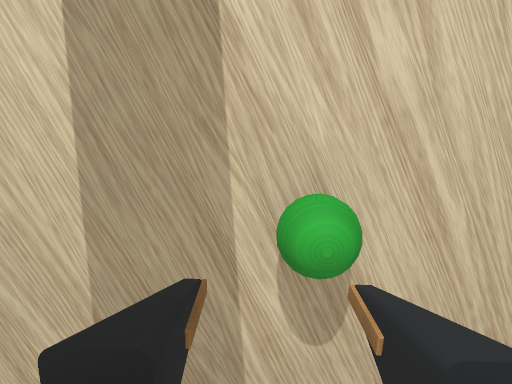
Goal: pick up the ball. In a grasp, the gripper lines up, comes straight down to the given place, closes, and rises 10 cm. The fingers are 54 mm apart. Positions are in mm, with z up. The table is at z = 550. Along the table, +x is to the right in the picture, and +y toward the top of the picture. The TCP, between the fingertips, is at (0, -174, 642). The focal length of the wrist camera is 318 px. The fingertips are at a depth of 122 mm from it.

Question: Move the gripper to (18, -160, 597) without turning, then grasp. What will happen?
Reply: The fingers miss it, and close on air.
